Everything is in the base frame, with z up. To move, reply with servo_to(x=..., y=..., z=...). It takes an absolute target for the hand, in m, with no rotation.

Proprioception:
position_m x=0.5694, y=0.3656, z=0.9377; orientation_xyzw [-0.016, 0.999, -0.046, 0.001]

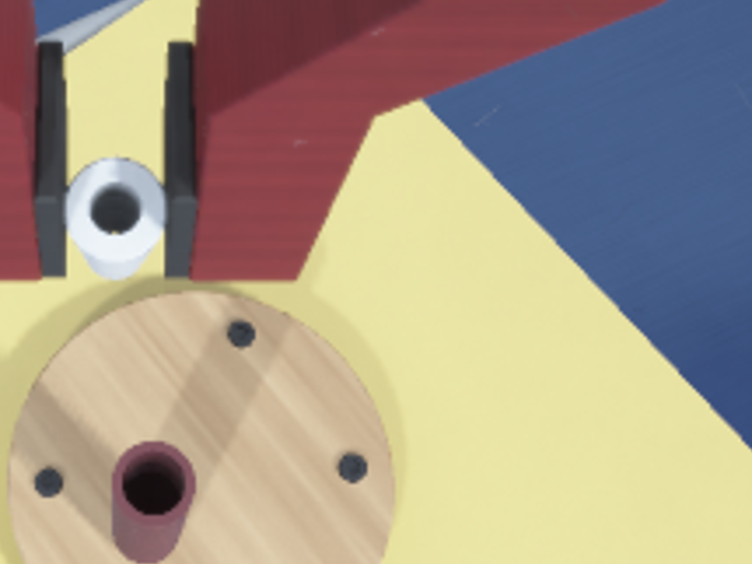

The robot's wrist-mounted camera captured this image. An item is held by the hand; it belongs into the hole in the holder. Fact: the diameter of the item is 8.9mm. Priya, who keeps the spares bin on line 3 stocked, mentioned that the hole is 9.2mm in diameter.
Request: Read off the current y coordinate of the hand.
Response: 0.3656

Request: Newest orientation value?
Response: [-0.016, 0.999, -0.046, 0.001]
